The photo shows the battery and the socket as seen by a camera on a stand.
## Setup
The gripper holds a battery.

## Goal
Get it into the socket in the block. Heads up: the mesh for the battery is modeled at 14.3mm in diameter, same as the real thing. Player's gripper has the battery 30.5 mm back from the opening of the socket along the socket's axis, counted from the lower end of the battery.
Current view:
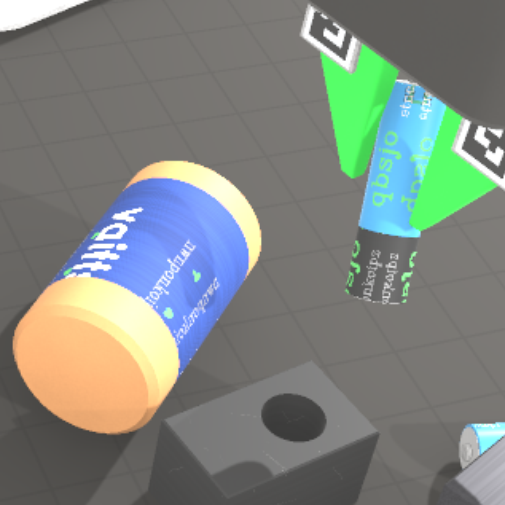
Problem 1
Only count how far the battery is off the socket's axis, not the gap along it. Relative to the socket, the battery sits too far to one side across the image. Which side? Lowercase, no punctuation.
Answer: right

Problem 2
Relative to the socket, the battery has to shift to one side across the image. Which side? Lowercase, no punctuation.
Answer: left

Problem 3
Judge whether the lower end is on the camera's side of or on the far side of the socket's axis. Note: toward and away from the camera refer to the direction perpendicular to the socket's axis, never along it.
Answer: far side

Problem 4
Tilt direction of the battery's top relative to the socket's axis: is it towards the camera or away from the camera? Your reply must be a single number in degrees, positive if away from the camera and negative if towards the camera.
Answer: 32
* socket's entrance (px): [293, 417]
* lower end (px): [374, 297]
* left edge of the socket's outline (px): [261, 408]
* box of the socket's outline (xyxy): [261, 393, 326, 442]
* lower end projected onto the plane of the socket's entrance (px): [347, 386]
